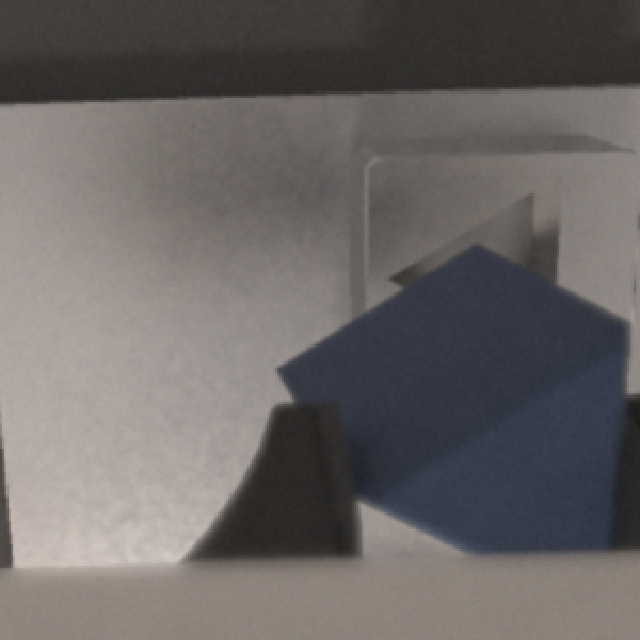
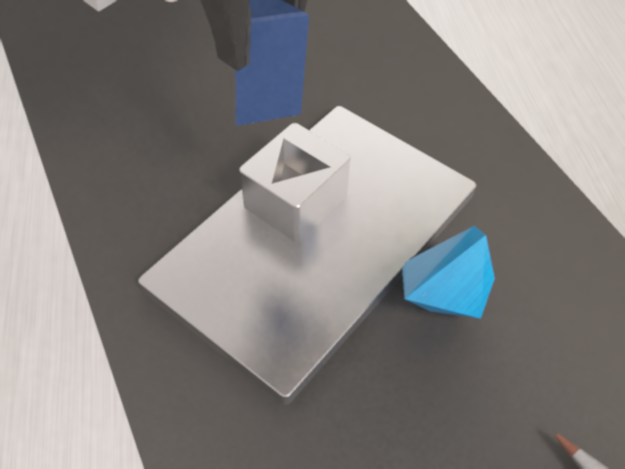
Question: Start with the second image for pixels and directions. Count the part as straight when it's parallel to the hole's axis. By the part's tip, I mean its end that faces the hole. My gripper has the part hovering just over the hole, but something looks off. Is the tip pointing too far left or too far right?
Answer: Too far left.
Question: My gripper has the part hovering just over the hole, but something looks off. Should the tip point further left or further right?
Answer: Further right.
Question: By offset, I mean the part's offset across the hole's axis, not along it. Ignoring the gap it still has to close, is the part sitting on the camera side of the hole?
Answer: Yes
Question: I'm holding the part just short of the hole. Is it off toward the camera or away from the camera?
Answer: It's off toward the camera.
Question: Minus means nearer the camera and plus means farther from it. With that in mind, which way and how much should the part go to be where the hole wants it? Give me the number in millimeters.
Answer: +14.0 mm
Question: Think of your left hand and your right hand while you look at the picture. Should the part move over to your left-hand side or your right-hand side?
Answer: It should move over to the right-hand side.
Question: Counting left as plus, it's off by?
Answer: 12.3 mm
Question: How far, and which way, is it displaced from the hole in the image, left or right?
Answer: 12.3 mm left
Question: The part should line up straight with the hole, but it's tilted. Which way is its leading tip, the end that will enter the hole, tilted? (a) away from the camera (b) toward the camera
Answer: b
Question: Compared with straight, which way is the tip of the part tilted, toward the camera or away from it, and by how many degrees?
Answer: Toward the camera, 5.1°
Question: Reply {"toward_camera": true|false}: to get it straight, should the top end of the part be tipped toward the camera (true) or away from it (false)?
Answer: {"toward_camera": true}
